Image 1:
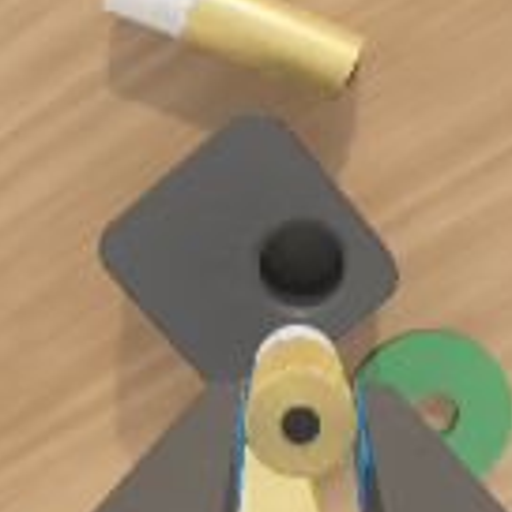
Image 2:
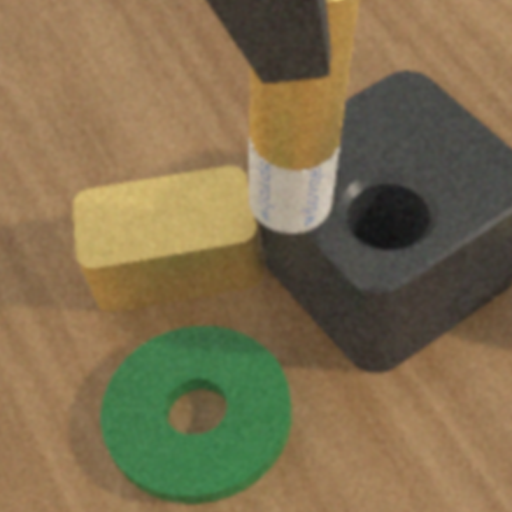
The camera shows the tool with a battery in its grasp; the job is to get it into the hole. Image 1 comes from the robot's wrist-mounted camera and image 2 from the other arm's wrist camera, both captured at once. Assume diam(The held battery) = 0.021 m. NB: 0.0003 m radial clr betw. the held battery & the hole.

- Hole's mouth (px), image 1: (301, 267)
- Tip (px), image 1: (297, 366)
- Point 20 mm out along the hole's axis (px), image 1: (302, 281)
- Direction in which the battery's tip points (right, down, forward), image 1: [0.03, -0.22, 0.98]
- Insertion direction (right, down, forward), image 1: [0.04, -0.33, 0.94]
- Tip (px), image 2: (289, 200)
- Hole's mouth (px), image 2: (388, 211)
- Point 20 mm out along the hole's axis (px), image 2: (390, 157)
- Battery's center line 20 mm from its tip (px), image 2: (293, 146)
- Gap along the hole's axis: 2.3 mm
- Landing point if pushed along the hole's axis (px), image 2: (290, 205)
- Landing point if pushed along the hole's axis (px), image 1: (297, 363)

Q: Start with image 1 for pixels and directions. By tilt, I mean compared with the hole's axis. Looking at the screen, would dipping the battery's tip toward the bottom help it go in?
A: No

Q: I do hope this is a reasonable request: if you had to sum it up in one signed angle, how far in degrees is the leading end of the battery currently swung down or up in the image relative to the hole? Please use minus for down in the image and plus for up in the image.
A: -6.5°

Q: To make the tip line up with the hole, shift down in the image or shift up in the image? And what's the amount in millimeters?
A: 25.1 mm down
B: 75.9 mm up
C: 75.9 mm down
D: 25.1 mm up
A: D

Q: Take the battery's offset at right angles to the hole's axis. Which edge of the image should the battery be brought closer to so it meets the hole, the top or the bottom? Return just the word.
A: top

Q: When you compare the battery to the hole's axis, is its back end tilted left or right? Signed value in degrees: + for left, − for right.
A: -0.4

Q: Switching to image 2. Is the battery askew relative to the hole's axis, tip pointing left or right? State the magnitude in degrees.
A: 6.5 degrees left
